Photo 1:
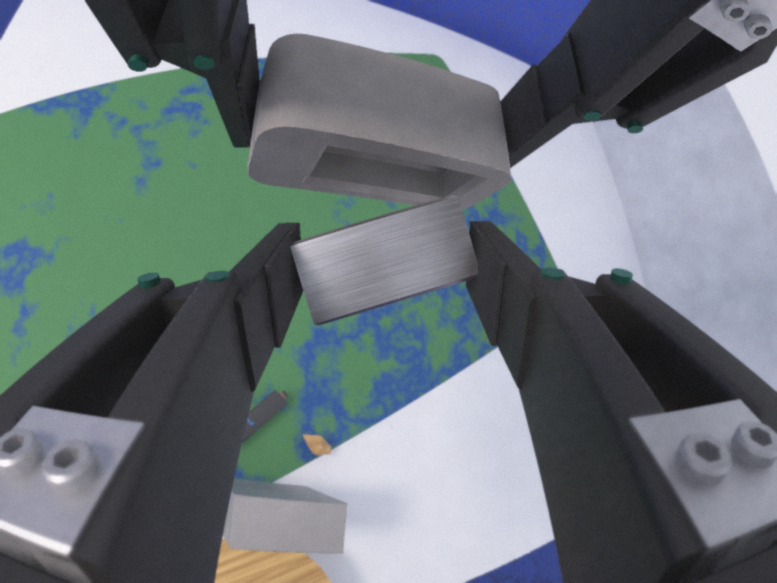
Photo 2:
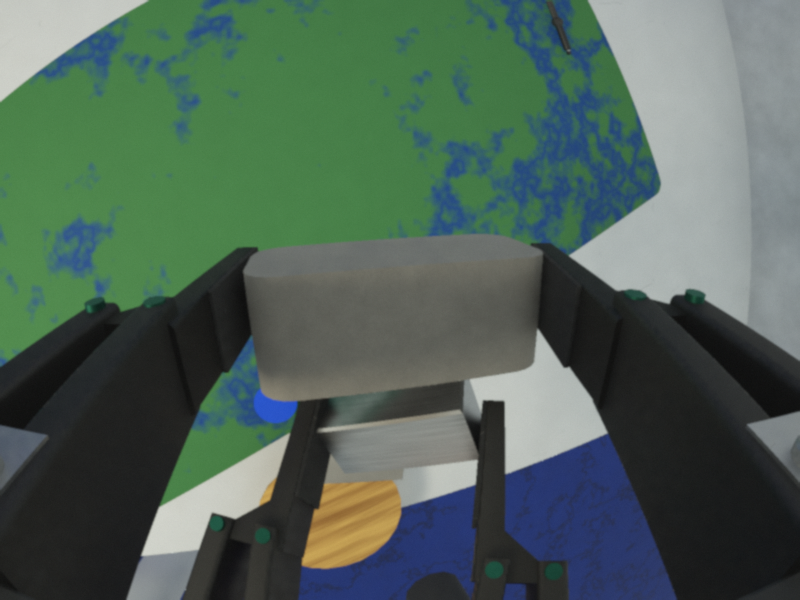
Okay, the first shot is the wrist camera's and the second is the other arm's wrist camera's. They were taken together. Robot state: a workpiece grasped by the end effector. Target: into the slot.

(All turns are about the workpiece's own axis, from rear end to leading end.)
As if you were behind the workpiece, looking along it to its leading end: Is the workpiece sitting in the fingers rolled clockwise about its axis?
Yes
